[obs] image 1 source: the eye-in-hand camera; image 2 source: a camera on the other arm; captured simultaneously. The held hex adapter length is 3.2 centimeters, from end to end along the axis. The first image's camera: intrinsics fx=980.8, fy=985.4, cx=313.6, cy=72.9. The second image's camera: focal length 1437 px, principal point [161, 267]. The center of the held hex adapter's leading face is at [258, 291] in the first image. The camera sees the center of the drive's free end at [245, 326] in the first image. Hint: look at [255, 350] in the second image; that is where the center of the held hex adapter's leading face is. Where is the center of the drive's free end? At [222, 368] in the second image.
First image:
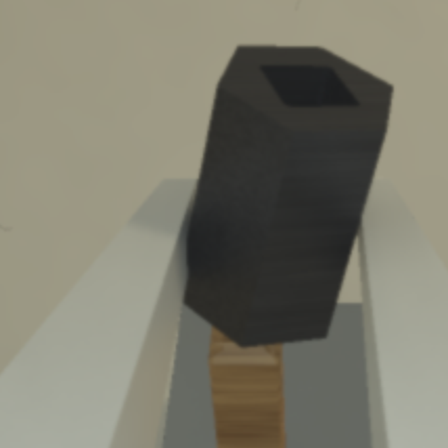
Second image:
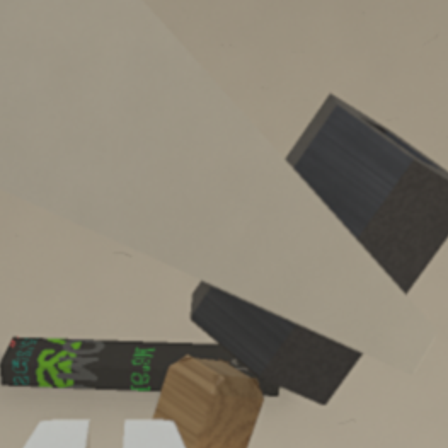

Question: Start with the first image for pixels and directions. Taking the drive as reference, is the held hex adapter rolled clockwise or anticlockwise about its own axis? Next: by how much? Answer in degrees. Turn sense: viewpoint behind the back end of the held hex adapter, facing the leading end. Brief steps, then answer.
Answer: Across its leading end, its midline runs from [180, 298] to [331, 284]
Matched to the drive, that would run from [177, 278] to [338, 304]
So it's rolled about 21° anticlockwise
=> anticlockwise, 21°
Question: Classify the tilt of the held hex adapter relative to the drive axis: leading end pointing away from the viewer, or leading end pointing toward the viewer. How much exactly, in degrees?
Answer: toward, 9°
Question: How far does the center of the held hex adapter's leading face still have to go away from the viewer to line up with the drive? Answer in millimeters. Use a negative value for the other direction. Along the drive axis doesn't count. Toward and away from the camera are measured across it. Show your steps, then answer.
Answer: The first image: leading end at [258, 291], drive at [245, 326]
The second image: leading end at [255, 350], drive at [222, 368]
Let g be the gap along the axis, d the offset away from the first image's camera, and s the offset to the right in the first image
s ≈ 2.1 mm
In the first image it looks 4.3 mm out along the axis: 0.63 g + 0.77 d - 0.01 s = 4.3
In the second image it looks 3.6 mm out along the axis: 0.97 g + 0.17 d - 0.14 s = 3.6
Solving: g = 3.5 mm, d = 2.7 mm
=> -2.7
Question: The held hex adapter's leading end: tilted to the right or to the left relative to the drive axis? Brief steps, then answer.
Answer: Leading end at [258, 291]
30 mm back along its center line: [305, 98]
If it were straight, that would be at [250, 117]
The difference has a component of 58.2 px to the right
At about 8.42 px/mm, that's 58.2 / 8.42 = 6.9 mm
Its back end leans asin(6.9 / 30) = 13° that way, so its leading end points to the left
=> left
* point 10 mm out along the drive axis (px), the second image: [246, 295]
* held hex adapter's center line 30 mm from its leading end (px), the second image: [392, 156]
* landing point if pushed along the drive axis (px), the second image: [247, 375]
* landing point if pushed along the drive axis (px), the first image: [259, 308]
